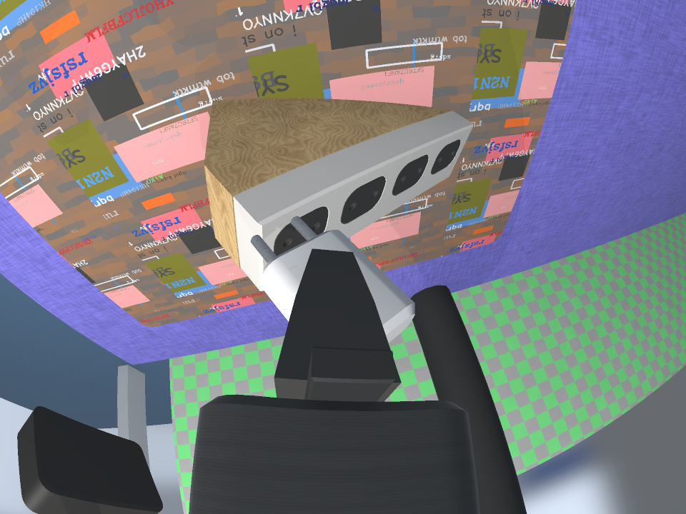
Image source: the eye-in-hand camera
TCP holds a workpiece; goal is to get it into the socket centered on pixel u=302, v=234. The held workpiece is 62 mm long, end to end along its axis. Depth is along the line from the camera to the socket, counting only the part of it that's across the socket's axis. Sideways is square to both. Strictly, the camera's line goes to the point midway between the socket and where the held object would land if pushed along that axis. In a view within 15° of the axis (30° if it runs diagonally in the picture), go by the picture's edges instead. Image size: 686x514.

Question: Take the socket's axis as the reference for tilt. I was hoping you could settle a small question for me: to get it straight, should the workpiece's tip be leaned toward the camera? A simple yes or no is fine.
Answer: Yes

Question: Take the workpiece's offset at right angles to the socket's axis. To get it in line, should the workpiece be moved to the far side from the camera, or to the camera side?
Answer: To the far side from the camera, 37.9 mm.

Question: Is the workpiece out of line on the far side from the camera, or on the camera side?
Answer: On the camera side, 37.9 mm.

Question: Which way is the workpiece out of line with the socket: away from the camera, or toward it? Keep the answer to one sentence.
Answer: It is out of line toward the camera.
